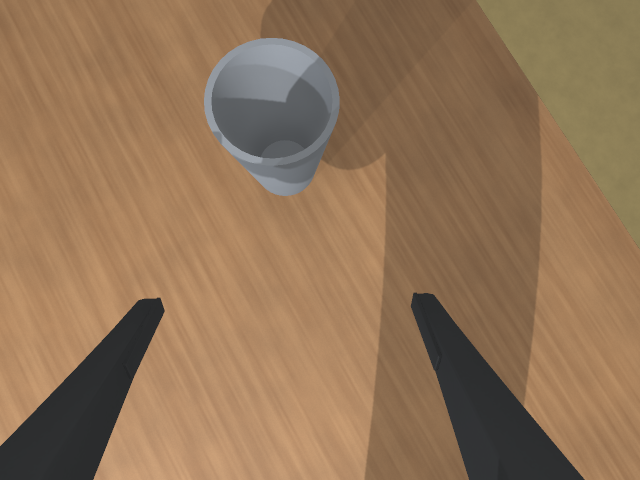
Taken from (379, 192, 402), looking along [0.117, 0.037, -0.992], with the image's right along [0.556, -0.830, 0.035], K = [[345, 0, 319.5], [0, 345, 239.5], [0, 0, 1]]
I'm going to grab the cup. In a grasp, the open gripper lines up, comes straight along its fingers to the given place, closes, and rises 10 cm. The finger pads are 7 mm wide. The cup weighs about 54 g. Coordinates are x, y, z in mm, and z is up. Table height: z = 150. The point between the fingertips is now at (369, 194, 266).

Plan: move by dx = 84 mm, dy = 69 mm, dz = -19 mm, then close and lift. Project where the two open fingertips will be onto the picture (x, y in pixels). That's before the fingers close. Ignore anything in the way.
(167, 68) and (370, 69)

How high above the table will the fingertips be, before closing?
98 mm

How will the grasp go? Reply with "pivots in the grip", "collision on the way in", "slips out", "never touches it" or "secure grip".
secure grip

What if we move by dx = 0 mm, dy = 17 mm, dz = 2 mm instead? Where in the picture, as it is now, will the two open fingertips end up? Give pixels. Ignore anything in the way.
(123, 278) and (375, 274)

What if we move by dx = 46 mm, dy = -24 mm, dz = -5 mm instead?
(283, 242) and (513, 239)

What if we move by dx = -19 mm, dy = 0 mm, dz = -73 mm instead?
(195, 322) and (358, 319)

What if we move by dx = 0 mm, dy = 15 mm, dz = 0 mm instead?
(132, 282) and (380, 278)

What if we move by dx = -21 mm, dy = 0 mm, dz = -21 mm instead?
(152, 342) and (372, 337)

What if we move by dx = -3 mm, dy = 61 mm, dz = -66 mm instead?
(121, 240) and (288, 238)

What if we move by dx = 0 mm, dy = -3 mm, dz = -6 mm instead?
(176, 307) and (414, 303)

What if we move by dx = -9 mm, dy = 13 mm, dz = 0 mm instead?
(120, 303) and (371, 298)
